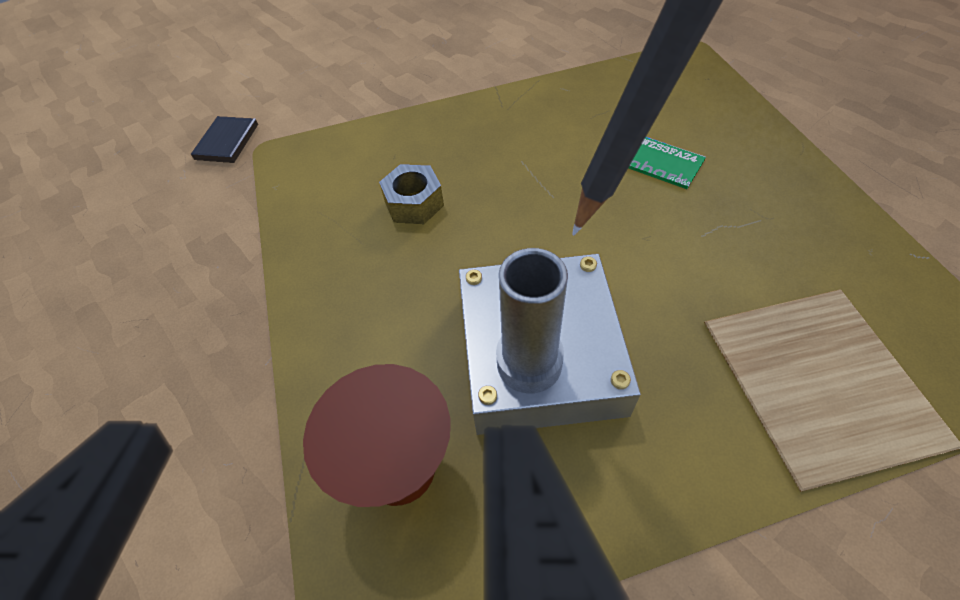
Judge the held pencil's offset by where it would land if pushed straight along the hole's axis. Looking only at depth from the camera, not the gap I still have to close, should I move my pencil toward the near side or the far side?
Toward the near side.
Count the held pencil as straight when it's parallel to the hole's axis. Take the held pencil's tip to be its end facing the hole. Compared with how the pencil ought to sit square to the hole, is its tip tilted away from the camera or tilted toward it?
Away from the camera
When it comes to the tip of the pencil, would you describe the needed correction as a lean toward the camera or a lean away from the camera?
Toward
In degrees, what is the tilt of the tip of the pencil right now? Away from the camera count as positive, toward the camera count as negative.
+6°
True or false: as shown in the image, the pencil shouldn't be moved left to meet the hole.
False
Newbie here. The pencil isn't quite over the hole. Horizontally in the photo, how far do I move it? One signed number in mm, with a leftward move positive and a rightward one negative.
+9.9 mm
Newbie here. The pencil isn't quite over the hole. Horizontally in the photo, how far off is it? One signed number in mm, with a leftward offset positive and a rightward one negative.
-9.9 mm
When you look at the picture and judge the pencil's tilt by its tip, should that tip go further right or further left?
The tip should go further right.
